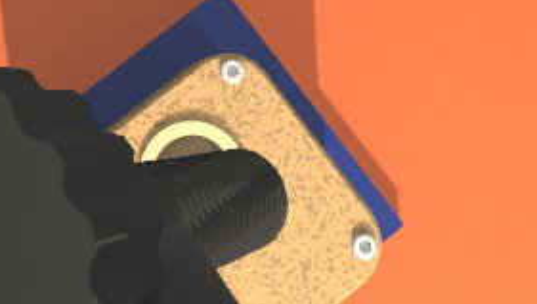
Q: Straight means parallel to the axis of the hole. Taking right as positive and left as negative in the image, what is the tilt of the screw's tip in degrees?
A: 24°
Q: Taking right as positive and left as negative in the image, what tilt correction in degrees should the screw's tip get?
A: -24°
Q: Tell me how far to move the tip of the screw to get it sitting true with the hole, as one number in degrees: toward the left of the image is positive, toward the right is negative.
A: 24°
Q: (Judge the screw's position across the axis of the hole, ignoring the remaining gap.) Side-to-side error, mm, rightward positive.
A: 5.1 mm
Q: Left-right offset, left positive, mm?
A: -5.1 mm
